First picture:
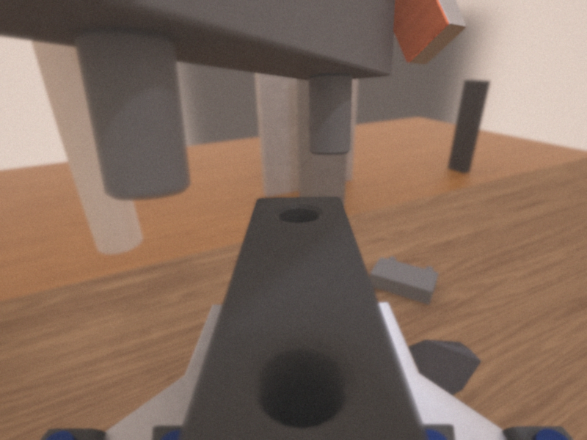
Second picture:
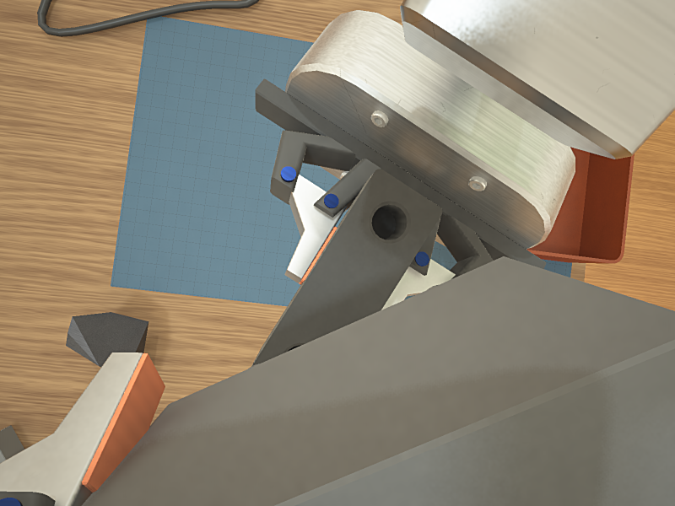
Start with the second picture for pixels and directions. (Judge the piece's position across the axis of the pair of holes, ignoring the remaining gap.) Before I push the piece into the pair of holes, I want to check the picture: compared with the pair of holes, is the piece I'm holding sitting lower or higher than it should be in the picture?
lower
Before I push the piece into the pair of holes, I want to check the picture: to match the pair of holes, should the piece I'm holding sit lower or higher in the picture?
higher
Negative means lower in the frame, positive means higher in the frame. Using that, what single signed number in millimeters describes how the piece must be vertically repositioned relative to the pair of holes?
+9.2 mm
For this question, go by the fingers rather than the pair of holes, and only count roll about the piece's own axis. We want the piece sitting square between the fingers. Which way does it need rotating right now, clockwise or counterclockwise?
It needs rotating clockwise, by 25°.
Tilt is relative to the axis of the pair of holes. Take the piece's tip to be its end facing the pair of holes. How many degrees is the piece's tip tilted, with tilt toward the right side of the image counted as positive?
3°
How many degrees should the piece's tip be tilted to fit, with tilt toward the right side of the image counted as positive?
-3°
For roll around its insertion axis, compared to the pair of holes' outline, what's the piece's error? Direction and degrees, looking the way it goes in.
Clockwise 33°
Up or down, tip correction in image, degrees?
Down 5°
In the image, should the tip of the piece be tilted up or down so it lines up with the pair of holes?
down
